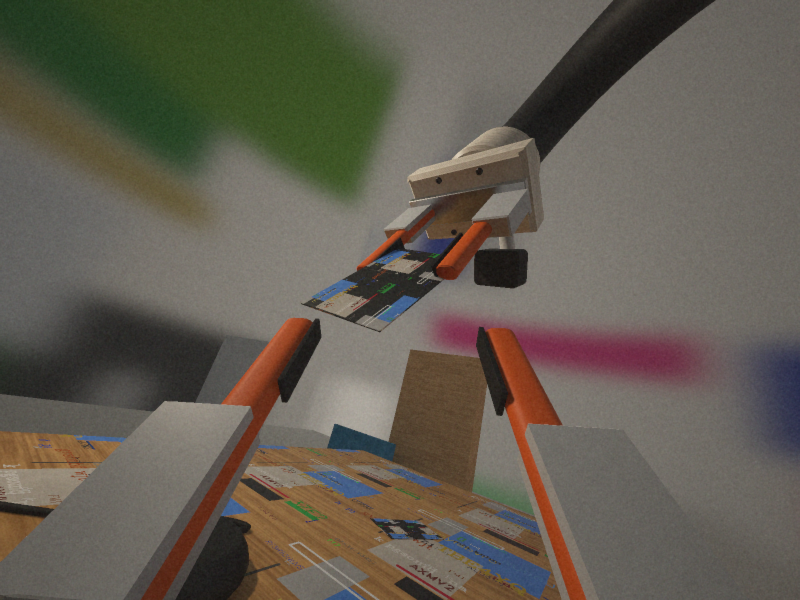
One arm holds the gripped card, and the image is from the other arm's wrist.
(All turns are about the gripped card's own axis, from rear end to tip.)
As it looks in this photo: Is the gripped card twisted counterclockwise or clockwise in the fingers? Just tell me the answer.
Clockwise

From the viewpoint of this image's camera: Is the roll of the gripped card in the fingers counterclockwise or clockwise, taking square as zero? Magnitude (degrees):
Clockwise, 10°
